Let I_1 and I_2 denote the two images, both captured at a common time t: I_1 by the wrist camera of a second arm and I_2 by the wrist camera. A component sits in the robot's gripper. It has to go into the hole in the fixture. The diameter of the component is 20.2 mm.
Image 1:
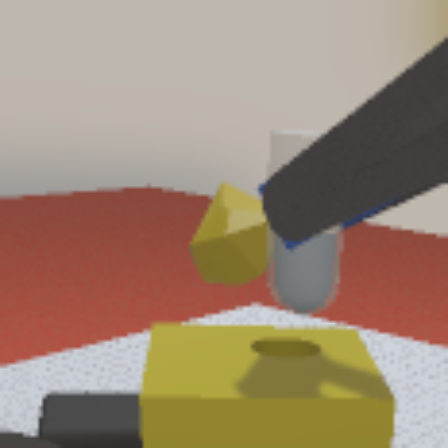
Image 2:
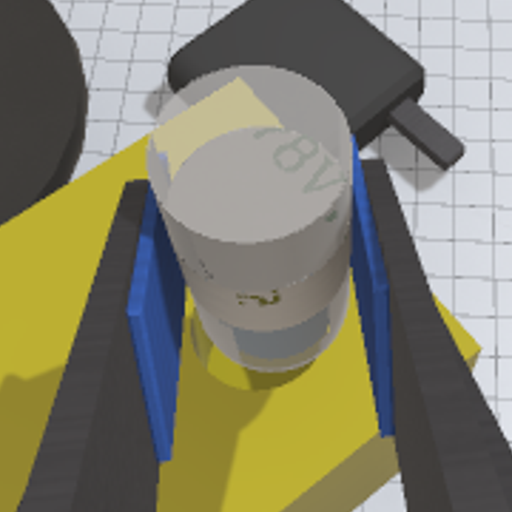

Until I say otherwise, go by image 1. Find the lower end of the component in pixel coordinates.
(302, 313)
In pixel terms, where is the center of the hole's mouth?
(286, 347)
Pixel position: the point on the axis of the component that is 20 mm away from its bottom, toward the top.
(304, 242)
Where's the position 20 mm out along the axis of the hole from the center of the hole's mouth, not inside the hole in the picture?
(287, 278)
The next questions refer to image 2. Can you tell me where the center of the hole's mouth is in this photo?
(259, 323)
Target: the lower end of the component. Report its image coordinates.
(277, 320)
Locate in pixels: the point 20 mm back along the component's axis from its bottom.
(268, 264)
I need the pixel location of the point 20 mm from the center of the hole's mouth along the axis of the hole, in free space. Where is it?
(248, 271)
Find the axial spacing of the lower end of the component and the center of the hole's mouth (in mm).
10.0
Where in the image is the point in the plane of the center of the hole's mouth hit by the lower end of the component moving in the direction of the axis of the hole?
(281, 343)
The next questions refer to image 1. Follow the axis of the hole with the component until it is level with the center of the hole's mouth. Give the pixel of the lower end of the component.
(301, 347)
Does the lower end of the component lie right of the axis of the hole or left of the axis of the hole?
right
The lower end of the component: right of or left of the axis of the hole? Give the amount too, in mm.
4.6 mm right
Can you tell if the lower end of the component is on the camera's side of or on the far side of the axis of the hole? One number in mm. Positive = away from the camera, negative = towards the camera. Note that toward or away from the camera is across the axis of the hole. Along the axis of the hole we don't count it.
1.1
